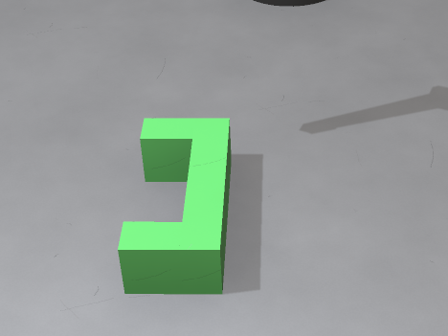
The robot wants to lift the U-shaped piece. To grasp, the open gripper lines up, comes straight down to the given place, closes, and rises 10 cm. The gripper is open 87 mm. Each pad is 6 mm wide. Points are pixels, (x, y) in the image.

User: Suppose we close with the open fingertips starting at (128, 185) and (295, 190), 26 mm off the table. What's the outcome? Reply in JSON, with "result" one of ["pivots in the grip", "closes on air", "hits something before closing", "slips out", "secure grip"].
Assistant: {"result": "secure grip"}
